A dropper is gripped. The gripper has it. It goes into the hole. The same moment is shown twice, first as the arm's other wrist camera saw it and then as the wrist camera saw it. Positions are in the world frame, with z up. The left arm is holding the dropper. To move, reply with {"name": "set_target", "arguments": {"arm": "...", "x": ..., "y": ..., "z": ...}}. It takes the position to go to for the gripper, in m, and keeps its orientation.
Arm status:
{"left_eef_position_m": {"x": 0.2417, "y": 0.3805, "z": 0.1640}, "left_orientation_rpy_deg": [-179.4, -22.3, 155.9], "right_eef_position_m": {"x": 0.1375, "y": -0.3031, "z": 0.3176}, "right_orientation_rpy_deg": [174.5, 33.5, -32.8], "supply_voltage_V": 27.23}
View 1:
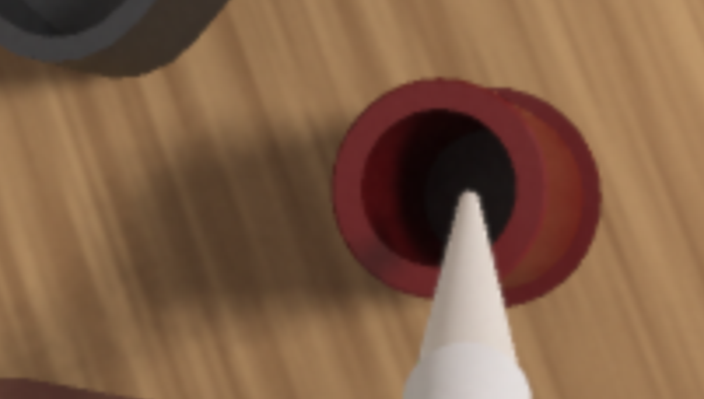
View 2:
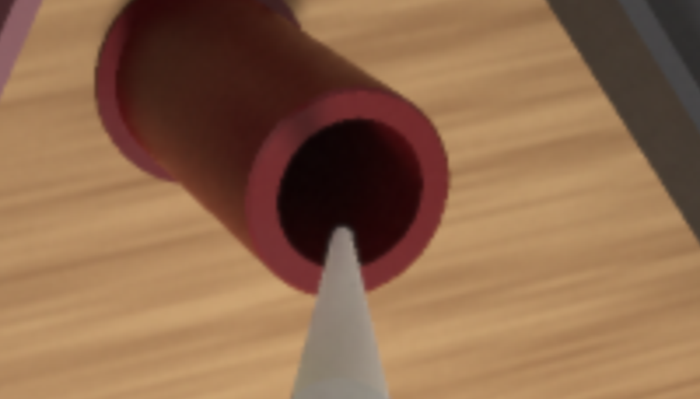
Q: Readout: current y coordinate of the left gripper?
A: 0.3805 m
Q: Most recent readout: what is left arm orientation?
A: [-179.4, -22.3, 155.9]
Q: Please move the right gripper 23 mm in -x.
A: {"name": "set_target", "arguments": {"arm": "right", "x": 0.1145, "y": -0.3031, "z": 0.3176}}
